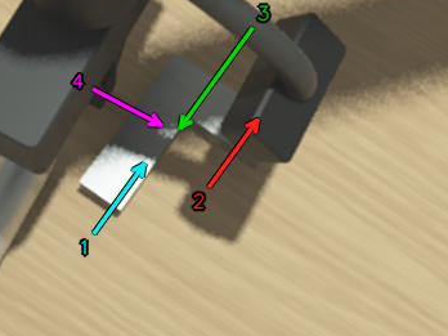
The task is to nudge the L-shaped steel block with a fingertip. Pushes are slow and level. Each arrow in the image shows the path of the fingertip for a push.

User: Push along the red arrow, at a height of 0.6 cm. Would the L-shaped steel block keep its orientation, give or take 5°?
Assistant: No
